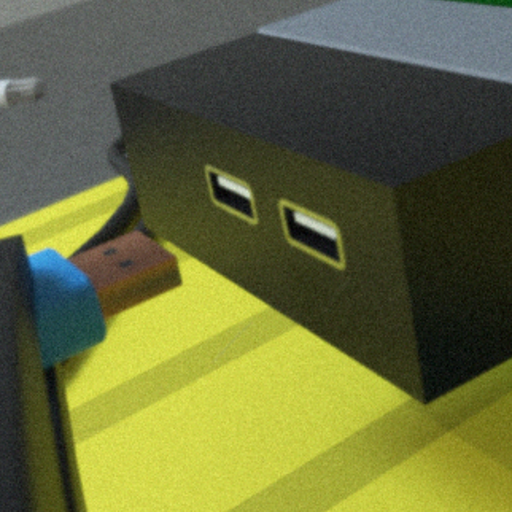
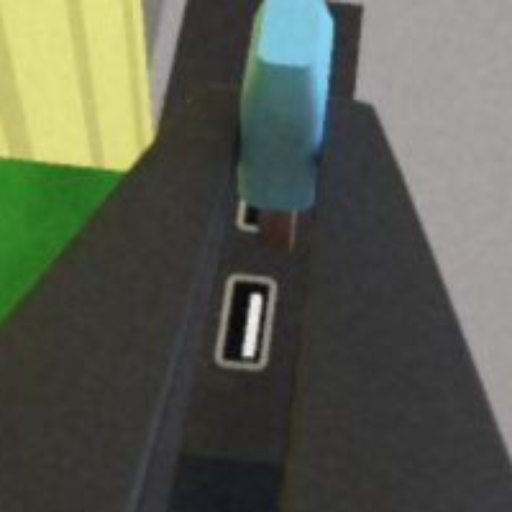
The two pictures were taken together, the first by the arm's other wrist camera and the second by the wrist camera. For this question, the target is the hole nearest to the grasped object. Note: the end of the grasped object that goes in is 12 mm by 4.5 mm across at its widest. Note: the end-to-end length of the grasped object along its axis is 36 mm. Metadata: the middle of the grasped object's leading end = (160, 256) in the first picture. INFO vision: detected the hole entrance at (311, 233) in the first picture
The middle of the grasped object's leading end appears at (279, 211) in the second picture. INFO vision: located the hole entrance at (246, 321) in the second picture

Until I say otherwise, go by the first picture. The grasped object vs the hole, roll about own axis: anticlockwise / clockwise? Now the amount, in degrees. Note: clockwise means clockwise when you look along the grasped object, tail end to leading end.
0 degrees
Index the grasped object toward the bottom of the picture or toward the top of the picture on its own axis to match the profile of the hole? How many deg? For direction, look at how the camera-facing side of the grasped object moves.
0 degrees
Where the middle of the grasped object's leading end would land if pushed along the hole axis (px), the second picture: (273, 291)
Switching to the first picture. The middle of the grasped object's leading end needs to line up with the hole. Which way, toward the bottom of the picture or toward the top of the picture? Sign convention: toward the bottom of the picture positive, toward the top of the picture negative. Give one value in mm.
5.2
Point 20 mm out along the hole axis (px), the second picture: (249, 243)
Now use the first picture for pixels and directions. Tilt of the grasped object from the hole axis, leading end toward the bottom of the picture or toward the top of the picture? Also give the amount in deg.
0 degrees
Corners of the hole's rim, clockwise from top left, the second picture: (233, 279), (270, 283), (259, 364), (221, 360)
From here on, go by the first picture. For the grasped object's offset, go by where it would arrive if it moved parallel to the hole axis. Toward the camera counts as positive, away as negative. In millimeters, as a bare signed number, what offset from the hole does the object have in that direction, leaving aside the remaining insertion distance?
-3.1
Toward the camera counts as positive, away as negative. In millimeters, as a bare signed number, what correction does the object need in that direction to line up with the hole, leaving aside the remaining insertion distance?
3.1
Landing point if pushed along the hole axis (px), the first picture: (286, 202)
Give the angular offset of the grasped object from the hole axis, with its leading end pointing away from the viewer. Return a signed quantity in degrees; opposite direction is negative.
0
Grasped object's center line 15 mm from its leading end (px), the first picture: (57, 300)
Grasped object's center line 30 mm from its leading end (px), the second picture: (288, 62)
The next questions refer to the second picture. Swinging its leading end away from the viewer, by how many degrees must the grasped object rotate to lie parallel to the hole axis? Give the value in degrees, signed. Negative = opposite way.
0
